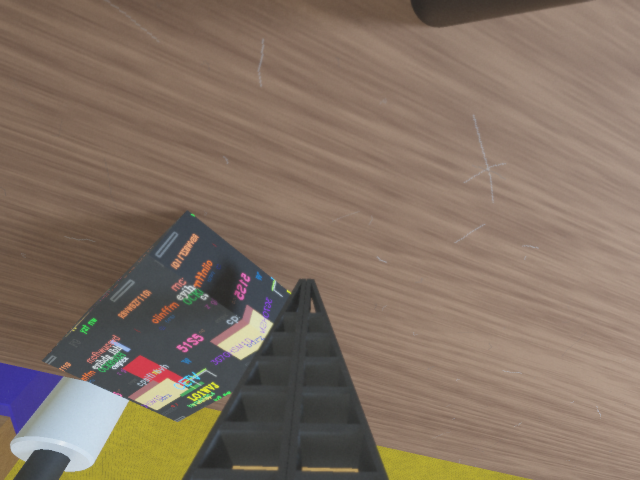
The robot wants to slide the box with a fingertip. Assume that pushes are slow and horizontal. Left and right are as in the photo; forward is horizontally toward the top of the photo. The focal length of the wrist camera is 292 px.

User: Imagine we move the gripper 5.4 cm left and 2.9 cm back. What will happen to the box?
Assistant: It slides along with almost no turn.

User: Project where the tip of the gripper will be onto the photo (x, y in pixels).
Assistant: (221, 320)

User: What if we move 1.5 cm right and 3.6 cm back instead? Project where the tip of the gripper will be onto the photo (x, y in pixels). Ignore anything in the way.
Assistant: (332, 329)

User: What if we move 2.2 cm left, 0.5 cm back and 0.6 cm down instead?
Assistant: (270, 285)
